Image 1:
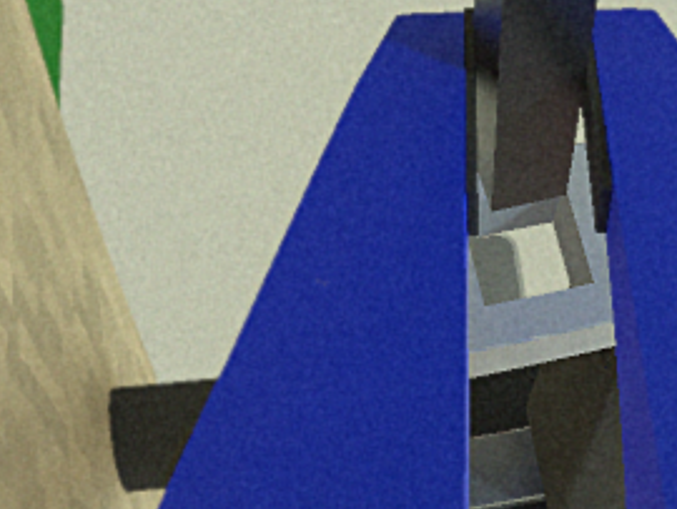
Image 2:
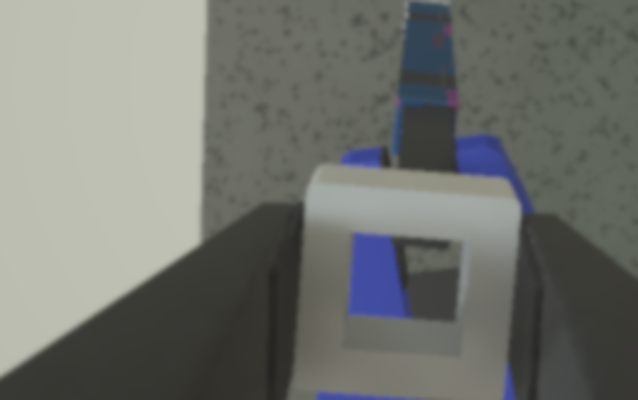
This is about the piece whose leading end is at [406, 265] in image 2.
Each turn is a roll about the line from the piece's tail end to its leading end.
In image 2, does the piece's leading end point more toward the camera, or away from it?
away

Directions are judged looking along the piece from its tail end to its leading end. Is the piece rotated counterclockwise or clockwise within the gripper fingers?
clockwise

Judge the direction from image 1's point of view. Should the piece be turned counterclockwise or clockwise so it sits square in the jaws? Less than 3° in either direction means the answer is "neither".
neither
